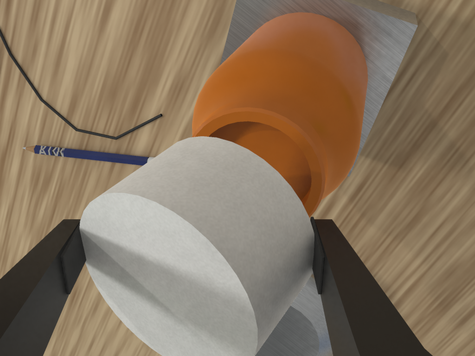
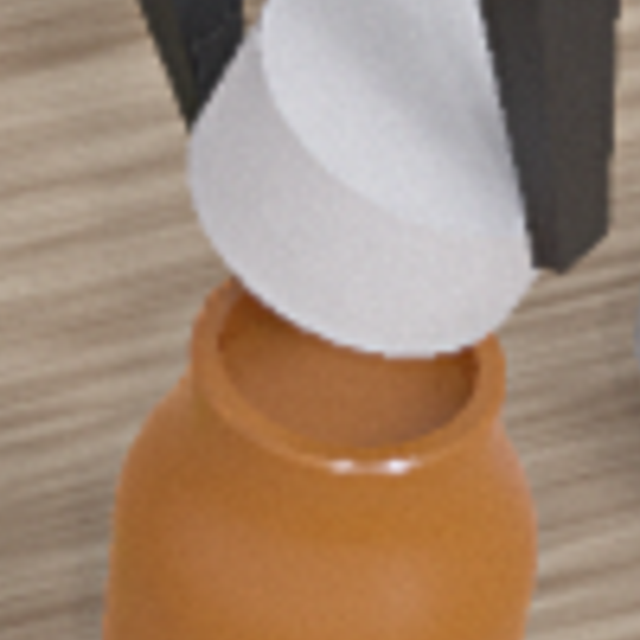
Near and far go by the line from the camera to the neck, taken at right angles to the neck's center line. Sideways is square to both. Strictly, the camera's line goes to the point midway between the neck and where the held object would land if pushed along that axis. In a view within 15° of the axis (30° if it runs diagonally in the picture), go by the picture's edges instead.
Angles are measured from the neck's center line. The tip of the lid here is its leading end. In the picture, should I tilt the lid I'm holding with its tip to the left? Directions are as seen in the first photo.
Yes

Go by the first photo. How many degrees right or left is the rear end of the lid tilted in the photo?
14.2° left.

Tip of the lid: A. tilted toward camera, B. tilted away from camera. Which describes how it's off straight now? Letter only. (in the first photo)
A

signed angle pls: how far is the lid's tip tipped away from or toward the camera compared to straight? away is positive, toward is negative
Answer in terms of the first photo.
-11.3°

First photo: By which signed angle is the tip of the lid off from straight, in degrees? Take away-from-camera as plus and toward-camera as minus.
-11.3°

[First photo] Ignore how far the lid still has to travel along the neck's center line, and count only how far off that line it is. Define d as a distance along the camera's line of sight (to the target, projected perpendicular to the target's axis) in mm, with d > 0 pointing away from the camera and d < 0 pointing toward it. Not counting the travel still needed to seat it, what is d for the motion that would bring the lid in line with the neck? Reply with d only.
2.0

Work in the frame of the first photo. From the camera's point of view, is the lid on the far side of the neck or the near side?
The near side
